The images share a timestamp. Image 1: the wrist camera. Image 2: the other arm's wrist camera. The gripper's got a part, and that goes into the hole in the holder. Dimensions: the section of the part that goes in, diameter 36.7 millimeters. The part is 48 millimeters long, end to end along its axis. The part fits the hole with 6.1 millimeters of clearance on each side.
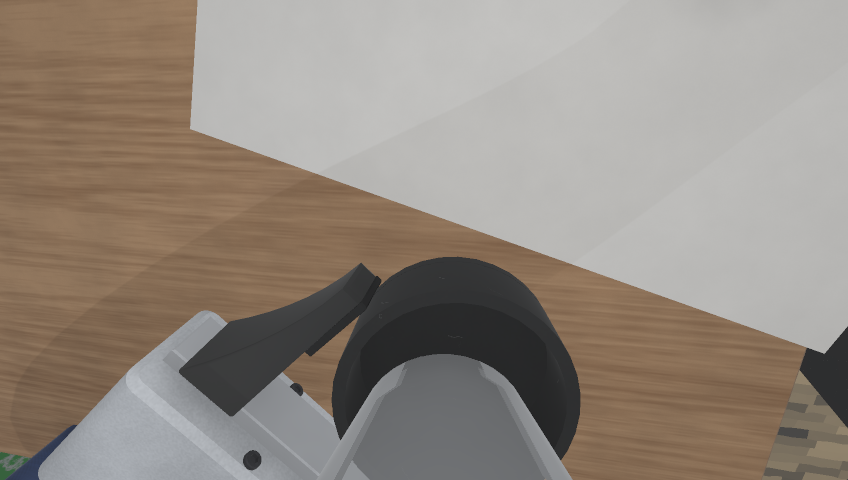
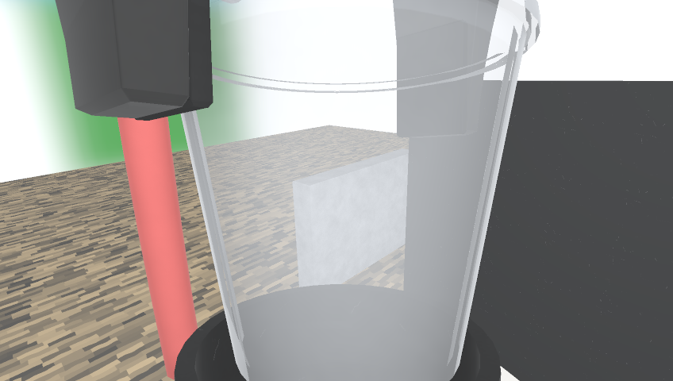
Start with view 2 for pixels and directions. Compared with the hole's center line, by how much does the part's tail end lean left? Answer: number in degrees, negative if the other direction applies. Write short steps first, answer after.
Leading end at (347, 338)
30 mm back along its center line: (345, 161)
If it were straight, that would be at (345, 161)
The difference has a component of 0.0 px right
At about 6.08 px/mm, that's 0.0 / 6.08 = 0.0 mm
Its tail end leans asin(0.0 / 30) = 0° that way
Answer: 0

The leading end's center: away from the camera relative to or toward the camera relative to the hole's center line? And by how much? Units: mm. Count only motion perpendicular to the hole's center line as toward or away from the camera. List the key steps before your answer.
View 2: leading end at (347, 338), hole at (337, 335)
View 1: leading end at (444, 430), hole at (455, 407)
Let g be the gap along the axis, d the offset away from view 2's camera, and s the offset to the right in view 2
s ≈ 1.6 mm
In view 2 it looks -0.4 mm out along the axis: 0.89 g + 0.45 d - 0.01 s = -0.4
In view 1 it looks 4.7 mm out along the axis: 0.56 g - 0.54 d + 0.63 s = 4.7
Solving: g = 2.0 mm, d = -4.8 mm
Answer: toward, 4.8 mm
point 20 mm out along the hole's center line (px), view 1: (458, 474)
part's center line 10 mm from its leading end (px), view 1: (444, 463)
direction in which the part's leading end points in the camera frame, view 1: [0.03, -0.22, 0.97]
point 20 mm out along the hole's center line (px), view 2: (336, 228)
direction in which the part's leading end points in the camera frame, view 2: [0.01, 1.00, 0.07]
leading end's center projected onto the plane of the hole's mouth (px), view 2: (347, 349)
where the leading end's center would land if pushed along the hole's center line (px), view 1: (444, 424)

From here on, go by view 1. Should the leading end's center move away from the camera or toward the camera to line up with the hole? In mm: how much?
toward, 4.4 mm

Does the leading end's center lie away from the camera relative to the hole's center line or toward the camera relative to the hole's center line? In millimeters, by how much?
away, 4.4 mm
